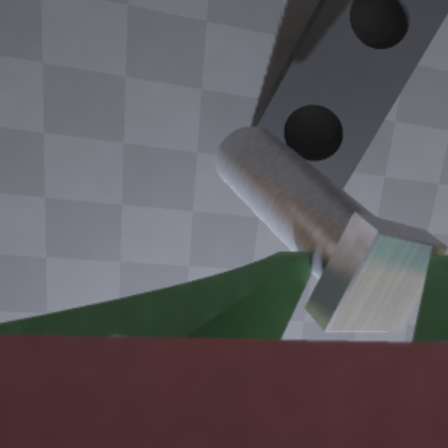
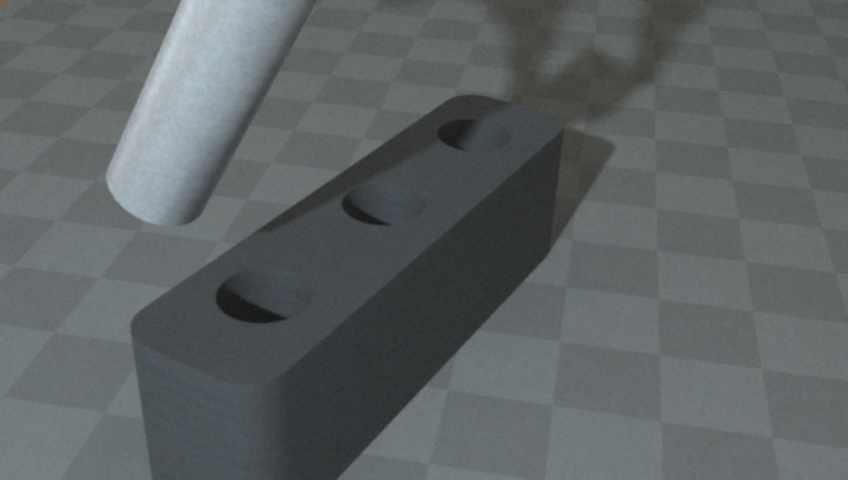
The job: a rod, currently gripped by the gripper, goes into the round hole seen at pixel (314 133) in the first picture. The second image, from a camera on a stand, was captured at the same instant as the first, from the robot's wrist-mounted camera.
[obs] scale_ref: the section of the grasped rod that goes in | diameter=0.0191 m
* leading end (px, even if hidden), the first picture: (246, 154)
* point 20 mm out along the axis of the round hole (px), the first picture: (316, 149)
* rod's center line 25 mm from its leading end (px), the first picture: (287, 192)
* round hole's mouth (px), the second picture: (264, 294)
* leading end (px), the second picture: (154, 194)
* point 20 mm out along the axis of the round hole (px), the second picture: (259, 208)
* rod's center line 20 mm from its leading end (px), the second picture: (190, 120)
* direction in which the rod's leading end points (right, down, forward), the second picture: [-0.48, 0.64, 0.60]
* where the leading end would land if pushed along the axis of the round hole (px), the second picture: (165, 292)
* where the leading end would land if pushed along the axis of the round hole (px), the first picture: (251, 135)

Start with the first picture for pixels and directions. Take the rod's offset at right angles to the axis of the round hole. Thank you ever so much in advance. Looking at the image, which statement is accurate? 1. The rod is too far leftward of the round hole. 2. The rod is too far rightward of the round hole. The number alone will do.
1

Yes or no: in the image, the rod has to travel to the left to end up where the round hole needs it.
No

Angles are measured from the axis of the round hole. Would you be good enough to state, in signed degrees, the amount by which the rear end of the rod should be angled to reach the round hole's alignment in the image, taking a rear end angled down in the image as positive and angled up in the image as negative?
-11°

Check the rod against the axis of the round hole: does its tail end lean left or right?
right

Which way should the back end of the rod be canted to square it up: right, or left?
It should be canted left.

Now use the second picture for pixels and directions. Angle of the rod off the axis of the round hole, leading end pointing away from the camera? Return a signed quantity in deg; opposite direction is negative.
17

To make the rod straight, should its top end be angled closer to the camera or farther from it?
It should be angled farther from the camera.
